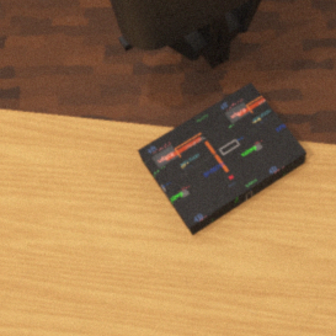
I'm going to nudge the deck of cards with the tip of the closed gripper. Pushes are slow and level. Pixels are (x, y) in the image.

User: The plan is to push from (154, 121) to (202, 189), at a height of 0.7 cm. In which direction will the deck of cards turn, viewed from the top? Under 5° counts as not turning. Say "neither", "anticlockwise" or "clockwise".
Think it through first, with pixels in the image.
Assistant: In the image, it goes mostly down.
The center of mass is at (222, 156).
The push's line passes left of the center of mass.
Pushing down, left of the center of mass, turns it counterclockwise.
Answer: anticlockwise
